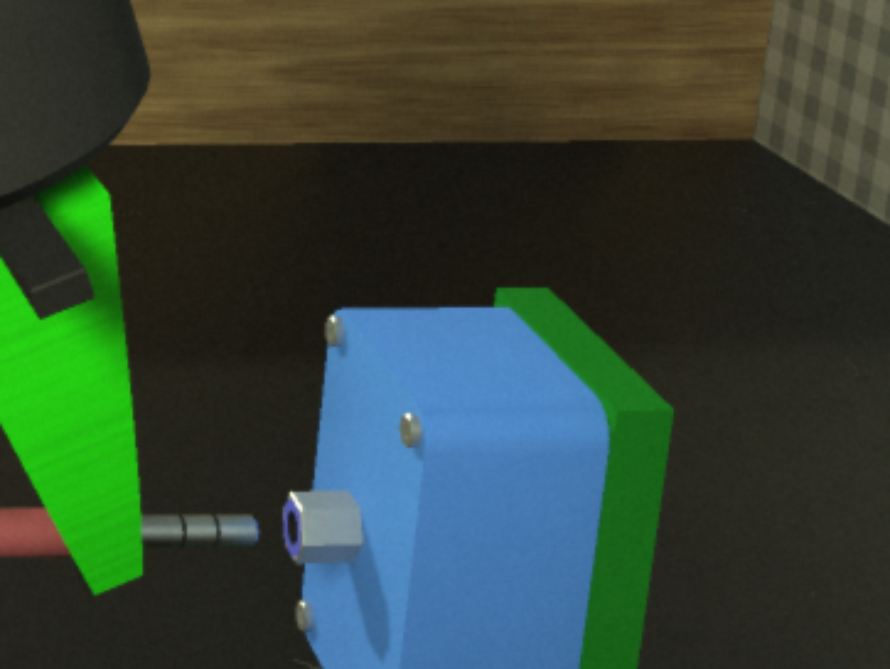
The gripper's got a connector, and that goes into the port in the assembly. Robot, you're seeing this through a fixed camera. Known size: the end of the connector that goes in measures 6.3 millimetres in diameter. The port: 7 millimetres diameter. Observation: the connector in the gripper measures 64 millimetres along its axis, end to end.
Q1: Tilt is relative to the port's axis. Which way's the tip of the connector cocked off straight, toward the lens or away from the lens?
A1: Away

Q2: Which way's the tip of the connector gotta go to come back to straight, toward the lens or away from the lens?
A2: Toward

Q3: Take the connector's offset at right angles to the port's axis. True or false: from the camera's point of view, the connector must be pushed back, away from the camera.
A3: False
